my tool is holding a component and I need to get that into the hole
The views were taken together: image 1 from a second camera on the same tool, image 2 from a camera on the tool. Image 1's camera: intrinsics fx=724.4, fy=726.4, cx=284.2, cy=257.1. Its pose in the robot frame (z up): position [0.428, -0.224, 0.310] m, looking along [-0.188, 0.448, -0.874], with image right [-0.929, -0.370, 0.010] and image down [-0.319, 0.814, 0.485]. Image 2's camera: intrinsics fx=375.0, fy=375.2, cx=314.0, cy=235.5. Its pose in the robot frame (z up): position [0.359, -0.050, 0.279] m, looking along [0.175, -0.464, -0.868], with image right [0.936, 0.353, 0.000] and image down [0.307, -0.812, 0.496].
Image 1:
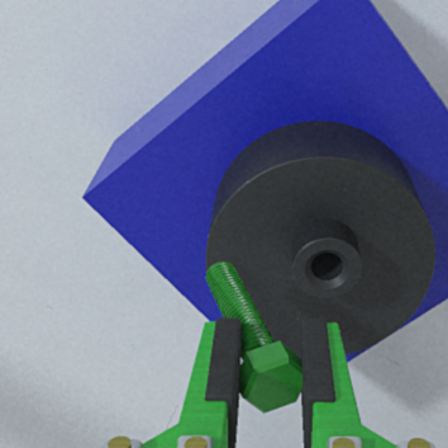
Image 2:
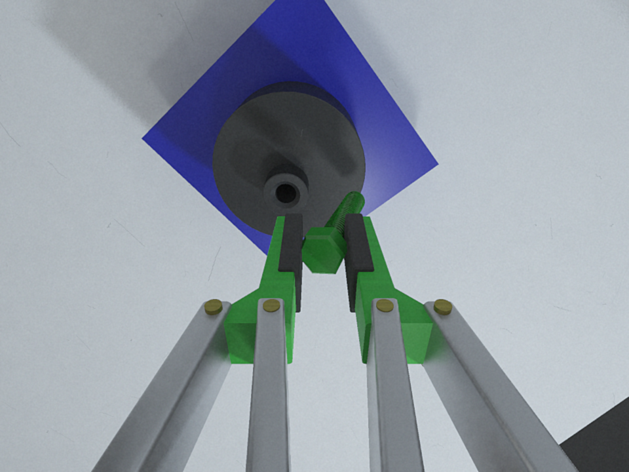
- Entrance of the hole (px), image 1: (327, 269)
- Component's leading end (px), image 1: (220, 274)
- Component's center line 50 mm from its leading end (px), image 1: (271, 376)
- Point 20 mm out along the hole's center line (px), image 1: (331, 303)
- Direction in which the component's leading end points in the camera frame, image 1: [-0.33, -0.49, 0.81]
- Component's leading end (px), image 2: (355, 200)
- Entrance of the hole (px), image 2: (285, 195)
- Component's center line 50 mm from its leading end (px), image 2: (323, 249)
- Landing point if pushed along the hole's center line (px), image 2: (354, 196)
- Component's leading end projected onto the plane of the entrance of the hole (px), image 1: (221, 267)
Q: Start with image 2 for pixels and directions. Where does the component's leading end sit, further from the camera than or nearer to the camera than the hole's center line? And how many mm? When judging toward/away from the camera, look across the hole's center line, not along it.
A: Further, 1.7 mm
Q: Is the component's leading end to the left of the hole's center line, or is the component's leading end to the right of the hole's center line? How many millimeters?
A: Right, 33.3 mm
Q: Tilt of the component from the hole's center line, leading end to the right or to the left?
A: Right
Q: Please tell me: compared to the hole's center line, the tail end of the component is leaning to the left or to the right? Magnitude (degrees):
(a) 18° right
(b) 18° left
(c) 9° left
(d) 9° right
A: b
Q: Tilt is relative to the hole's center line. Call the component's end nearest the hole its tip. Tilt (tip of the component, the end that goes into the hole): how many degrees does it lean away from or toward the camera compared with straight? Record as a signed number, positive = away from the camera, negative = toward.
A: 3°
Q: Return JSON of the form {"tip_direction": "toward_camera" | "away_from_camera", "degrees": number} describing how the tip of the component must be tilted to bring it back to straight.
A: {"tip_direction": "toward_camera", "degrees": 3}
